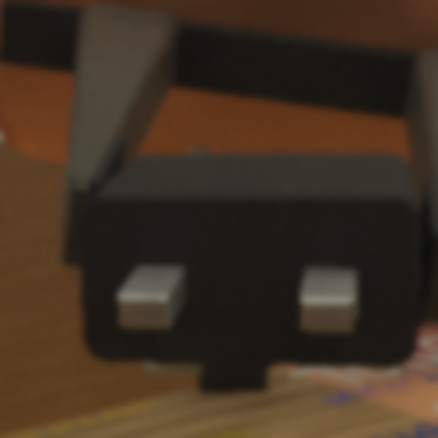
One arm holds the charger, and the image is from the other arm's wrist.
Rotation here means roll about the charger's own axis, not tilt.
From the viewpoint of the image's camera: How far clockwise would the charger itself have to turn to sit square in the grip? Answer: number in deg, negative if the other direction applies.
9

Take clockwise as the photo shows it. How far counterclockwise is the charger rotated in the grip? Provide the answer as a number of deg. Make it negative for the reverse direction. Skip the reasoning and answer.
9

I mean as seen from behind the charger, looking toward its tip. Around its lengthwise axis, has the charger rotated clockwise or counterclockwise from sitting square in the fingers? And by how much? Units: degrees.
clockwise, 9°

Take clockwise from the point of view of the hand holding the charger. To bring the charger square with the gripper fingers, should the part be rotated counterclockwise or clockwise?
counterclockwise
